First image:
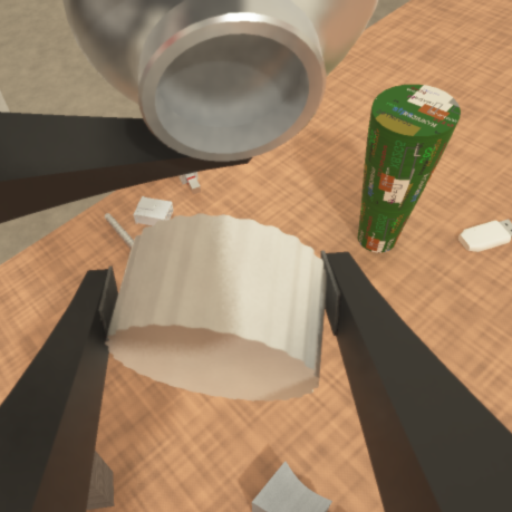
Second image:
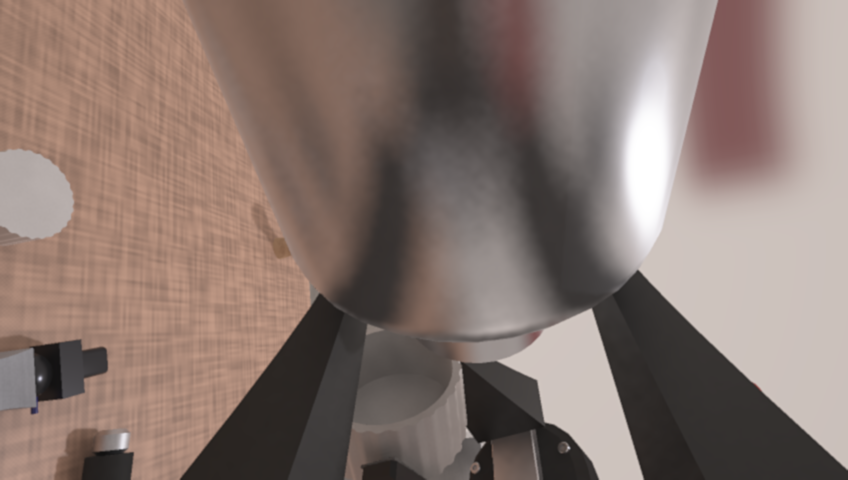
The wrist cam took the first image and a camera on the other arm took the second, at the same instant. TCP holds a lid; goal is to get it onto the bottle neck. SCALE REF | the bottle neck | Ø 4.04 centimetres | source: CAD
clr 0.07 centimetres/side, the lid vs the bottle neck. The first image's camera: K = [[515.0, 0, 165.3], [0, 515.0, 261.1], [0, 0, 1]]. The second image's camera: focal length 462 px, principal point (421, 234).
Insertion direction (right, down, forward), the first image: [-0.01, -0.86, 0.51]
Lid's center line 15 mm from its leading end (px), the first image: (216, 326)
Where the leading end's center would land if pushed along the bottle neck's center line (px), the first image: (219, 188)
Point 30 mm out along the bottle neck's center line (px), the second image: (482, 365)

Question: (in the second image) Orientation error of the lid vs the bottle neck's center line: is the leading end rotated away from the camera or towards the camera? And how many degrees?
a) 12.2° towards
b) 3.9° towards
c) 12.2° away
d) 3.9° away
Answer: c

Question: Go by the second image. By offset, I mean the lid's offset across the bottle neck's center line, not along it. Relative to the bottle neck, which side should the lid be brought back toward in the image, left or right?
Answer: Right

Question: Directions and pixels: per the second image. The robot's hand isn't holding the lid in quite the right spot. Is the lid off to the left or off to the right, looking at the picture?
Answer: It's off to the left.
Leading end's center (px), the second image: (387, 370)
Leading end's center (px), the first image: (226, 269)
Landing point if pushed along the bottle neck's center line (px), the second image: (370, 319)
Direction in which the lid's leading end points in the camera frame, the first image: [0.21, -0.86, 0.46]

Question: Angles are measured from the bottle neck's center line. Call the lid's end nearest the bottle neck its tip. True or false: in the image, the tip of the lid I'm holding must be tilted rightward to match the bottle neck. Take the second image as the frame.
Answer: False

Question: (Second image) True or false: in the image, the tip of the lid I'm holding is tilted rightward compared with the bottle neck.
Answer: True
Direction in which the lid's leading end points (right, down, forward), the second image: [-0.11, -0.89, -0.45]
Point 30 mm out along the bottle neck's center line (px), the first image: (242, 213)
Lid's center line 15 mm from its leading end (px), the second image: (393, 405)
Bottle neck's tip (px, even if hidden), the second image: (476, 303)
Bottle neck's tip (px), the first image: (230, 101)
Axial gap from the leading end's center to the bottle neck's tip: 2.5 cm

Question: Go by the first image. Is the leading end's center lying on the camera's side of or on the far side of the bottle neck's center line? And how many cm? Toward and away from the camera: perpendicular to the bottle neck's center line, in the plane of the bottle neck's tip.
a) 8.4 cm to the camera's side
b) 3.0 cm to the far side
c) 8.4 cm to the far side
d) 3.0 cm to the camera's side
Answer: b
